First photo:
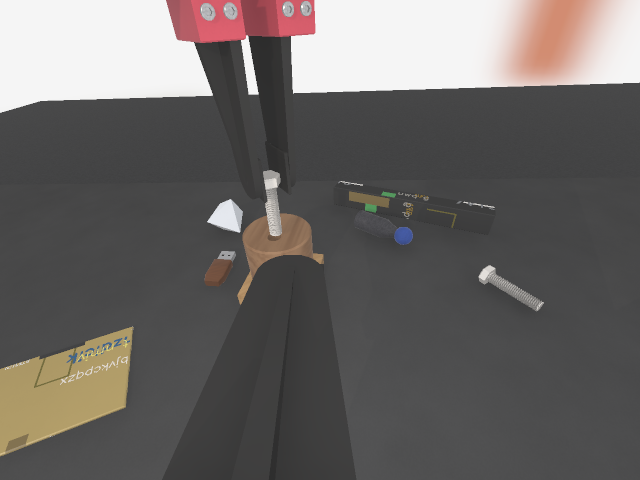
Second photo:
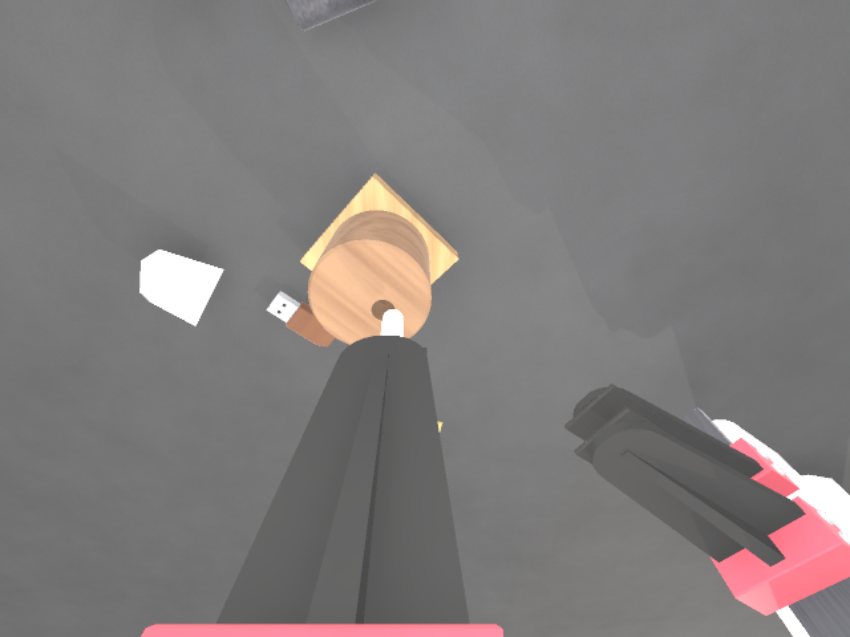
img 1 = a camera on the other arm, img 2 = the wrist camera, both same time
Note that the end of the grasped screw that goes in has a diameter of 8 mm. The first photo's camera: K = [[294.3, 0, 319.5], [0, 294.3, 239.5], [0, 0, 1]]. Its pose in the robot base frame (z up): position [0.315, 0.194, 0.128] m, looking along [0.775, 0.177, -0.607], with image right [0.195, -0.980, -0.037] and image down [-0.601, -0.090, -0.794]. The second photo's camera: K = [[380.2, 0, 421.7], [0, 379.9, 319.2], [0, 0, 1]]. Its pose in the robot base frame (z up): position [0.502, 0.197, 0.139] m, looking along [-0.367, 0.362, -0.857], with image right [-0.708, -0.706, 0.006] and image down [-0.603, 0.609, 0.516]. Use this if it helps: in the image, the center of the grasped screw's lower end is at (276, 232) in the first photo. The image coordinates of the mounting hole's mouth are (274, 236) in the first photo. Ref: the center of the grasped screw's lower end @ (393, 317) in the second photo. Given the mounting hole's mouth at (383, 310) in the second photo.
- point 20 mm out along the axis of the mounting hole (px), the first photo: (270, 211)
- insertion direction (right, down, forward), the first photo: [0.04, 0.79, 0.61]
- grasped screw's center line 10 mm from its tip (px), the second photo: (392, 332)
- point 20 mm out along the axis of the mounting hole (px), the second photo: (378, 339)
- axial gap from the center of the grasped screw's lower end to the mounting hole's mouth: 5.8 mm
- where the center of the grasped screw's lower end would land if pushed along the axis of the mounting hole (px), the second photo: (394, 310)
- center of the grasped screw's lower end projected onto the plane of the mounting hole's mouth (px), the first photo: (277, 239)
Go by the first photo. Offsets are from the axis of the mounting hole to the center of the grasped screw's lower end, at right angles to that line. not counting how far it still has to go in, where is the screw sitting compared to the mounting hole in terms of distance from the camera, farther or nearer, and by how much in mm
nearer, 3.9 mm
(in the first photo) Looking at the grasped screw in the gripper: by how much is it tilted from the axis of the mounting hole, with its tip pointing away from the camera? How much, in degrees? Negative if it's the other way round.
1
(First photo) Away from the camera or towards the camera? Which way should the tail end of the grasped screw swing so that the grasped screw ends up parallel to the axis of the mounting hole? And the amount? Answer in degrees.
away, 1°
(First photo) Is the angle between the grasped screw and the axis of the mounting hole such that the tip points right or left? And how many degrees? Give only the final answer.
0°
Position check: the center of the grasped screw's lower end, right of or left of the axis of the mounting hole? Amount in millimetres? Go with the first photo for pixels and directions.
right, 1.6 mm
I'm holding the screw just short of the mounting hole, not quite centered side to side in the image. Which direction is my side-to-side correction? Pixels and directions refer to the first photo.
Leftward.
